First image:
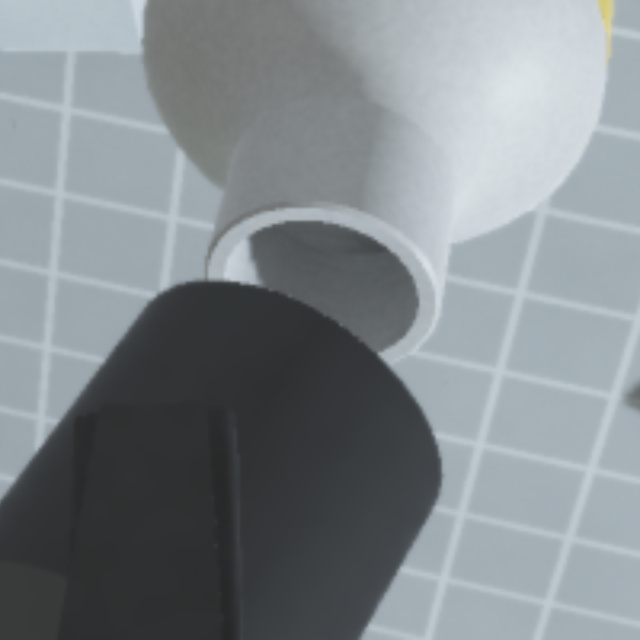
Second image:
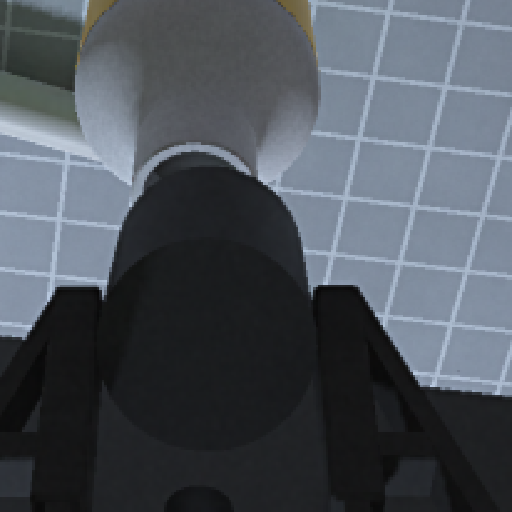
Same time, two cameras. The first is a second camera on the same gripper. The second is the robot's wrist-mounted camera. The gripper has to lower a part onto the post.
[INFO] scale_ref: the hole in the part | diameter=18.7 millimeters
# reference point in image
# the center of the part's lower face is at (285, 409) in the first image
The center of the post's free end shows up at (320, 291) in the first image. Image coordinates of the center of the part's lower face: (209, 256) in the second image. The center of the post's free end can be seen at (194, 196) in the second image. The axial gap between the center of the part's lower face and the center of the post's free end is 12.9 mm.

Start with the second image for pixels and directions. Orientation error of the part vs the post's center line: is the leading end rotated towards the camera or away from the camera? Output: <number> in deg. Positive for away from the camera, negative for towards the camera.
18
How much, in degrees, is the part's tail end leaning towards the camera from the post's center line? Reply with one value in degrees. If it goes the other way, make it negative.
18
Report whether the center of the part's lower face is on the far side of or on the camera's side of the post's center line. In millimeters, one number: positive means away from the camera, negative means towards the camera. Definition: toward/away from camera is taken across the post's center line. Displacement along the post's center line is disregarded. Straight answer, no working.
-0.4
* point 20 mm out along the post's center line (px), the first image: (274, 514)
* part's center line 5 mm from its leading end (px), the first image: (250, 463)
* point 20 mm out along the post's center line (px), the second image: (192, 297)
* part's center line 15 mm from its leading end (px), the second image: (207, 306)
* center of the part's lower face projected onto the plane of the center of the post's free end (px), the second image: (209, 193)
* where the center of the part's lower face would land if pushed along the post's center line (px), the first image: (314, 271)
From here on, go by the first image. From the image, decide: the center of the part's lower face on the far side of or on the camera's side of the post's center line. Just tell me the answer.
camera's side
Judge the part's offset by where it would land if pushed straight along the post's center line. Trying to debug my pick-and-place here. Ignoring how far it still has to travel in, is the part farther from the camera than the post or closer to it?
Closer
